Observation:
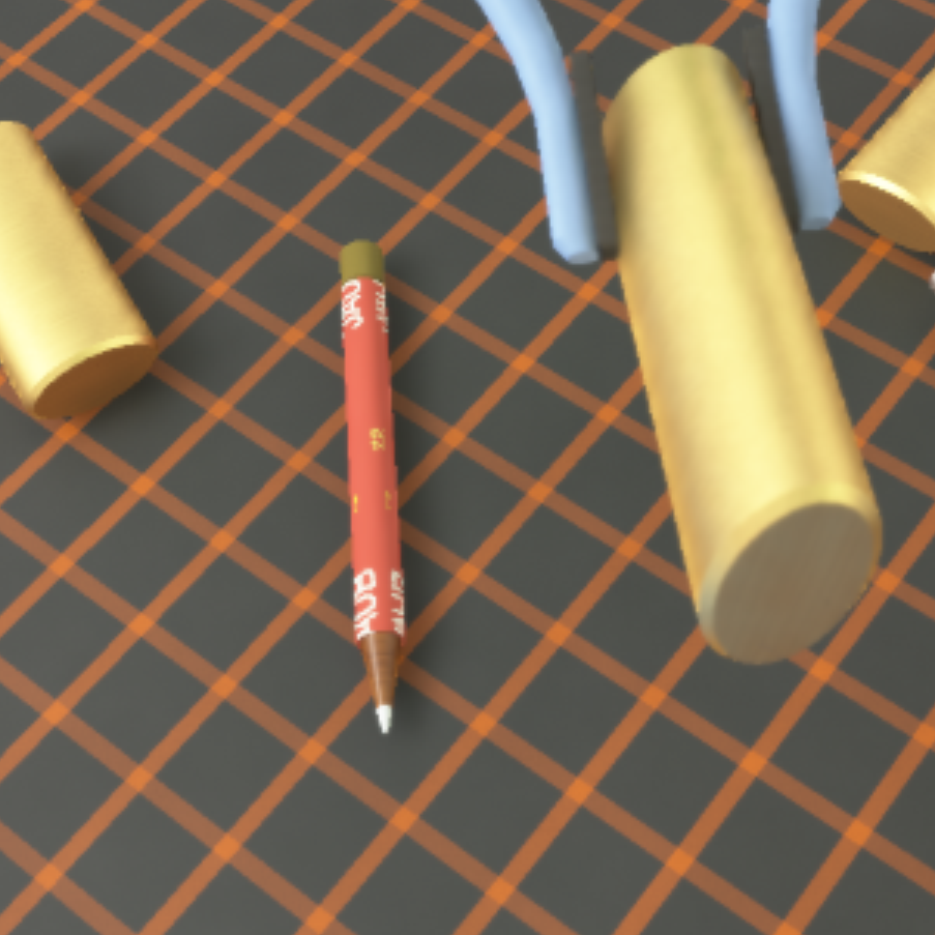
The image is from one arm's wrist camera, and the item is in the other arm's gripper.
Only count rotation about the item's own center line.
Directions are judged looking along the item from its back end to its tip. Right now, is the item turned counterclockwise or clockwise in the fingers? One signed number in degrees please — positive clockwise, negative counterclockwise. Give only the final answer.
-20

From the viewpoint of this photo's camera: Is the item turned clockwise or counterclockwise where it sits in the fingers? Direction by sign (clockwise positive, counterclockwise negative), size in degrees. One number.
+20

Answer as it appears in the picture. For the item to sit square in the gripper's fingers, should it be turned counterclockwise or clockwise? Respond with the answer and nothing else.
Counterclockwise

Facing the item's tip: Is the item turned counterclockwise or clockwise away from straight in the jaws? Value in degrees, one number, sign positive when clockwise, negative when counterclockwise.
+20
